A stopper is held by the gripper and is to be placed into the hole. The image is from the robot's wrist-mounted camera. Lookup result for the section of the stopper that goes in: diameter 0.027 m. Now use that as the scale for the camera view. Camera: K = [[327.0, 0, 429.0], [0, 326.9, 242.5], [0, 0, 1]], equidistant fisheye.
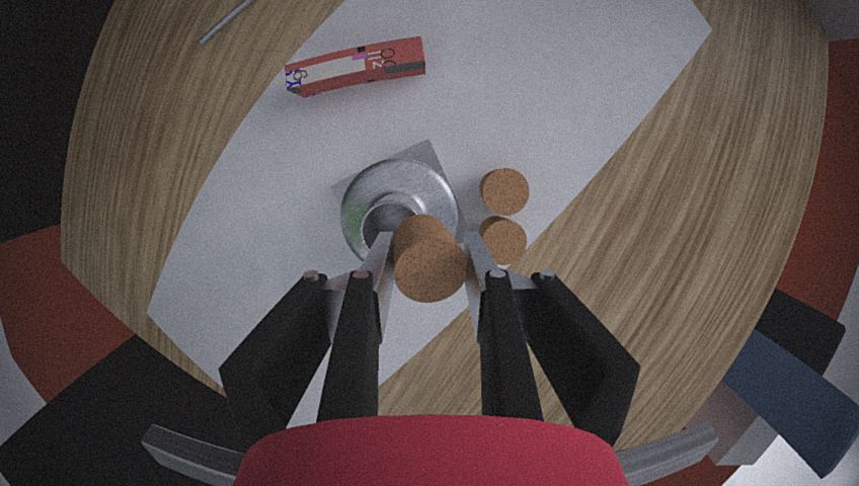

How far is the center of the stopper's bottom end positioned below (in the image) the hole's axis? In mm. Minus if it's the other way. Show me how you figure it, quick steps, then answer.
Leading end at (420, 238), hole at (390, 232)
Gap along the axis ≈ 8.1 mm
Pushed straight in, it lands at (421, 234)
Its miss has a component of 2.3 px down in the image
Scale that way ≈ 2.03 px/mm
Offset = 2.3 / 2.03 = 1.1 mm
So: 1.1
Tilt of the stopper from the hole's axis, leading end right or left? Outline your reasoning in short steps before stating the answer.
Leading end at (420, 238)
20 mm back along its center line: (427, 260)
If it were straight, that would be at (419, 250)
The difference has a component of 8.3 px right
At about 2.51 px/mm, that's 8.3 / 2.51 = 3.3 mm
Its back end leans asin(3.3 / 20) = 9° that way, so its leading end points left
So: left
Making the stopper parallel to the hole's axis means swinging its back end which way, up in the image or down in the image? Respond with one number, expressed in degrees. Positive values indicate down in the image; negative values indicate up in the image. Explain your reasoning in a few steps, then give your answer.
Leading end at (420, 238)
20 mm back along its center line: (427, 260)
If it were straight, that would be at (419, 250)
The difference has a component of 10.7 px down in the image
At about 2.4 px/mm, that's 10.7 / 2.4 = 4.5 mm
Its back end leans asin(4.5 / 20) = 13° that way, so its leading end points up in the image
So: -13
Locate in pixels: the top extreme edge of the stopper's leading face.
(421, 214)
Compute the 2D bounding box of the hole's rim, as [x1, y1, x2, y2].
[362, 203, 419, 259]
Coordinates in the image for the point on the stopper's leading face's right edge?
(446, 236)
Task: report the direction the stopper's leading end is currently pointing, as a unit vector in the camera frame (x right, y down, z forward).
[-0.17, -0.45, 0.87]
